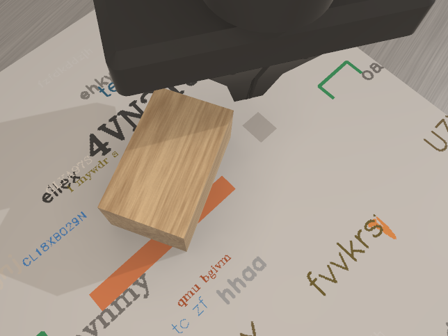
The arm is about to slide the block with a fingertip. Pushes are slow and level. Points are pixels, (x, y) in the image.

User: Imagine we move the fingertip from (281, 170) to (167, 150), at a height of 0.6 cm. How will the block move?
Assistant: It slides, and turns counterclockwise by about 50° (seen from above).
